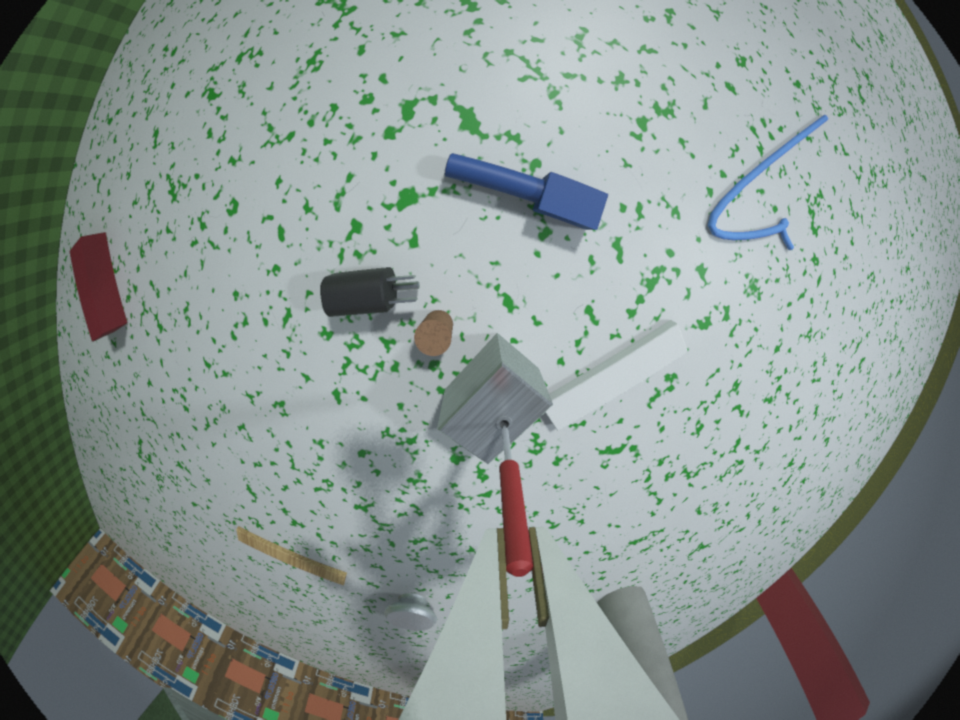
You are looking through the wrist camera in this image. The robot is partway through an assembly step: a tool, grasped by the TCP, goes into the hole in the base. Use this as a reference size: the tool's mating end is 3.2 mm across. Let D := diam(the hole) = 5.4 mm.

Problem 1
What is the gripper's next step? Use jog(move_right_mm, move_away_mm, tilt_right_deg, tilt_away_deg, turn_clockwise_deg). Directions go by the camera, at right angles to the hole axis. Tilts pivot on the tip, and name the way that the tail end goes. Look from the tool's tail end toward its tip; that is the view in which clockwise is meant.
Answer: jog(0.0, 0.0, 0, 0, 0)
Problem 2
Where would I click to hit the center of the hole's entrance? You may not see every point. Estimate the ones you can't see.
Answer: (504, 424)
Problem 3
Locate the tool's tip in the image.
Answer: (504, 425)
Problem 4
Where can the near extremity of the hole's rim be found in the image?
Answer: (503, 419)
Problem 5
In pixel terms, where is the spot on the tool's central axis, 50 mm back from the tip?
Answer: (511, 490)
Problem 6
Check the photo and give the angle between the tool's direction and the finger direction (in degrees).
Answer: 0 deg
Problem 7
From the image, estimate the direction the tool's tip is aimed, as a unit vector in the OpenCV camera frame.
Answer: [0.00, -0.36, 0.93]
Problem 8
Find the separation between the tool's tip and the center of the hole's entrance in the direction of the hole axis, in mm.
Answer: 1.6 mm
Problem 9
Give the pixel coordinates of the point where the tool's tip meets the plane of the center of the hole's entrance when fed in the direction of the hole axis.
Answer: (504, 424)
